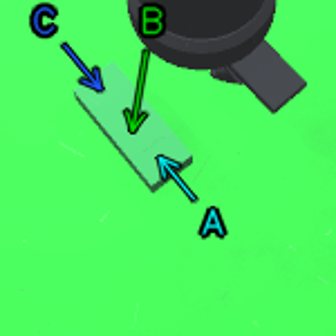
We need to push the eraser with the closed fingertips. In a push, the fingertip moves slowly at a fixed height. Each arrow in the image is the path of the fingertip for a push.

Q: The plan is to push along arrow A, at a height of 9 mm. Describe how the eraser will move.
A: It slides along with almost no turn.
